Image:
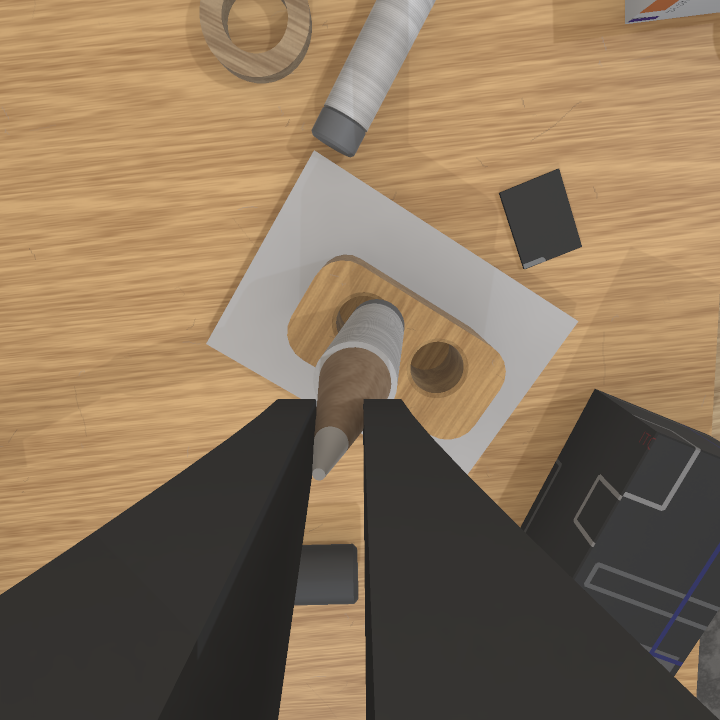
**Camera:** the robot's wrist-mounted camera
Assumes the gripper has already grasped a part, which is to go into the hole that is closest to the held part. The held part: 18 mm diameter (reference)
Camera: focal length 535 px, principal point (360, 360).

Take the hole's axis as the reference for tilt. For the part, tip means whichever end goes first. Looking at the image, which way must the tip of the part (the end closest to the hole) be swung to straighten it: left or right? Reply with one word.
left
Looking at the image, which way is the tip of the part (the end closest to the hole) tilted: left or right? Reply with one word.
right
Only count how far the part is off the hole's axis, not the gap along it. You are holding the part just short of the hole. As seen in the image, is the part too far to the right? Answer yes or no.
Yes
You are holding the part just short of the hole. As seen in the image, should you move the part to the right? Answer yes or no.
No
